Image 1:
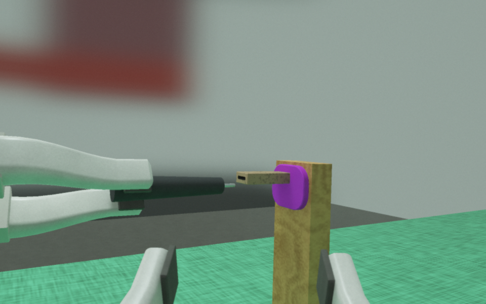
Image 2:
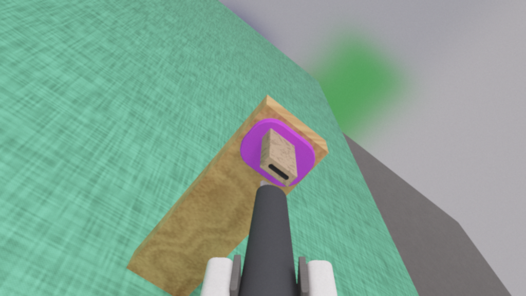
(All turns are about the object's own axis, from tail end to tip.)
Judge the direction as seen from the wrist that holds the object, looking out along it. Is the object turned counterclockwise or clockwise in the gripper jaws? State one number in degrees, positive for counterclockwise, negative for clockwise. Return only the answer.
-30
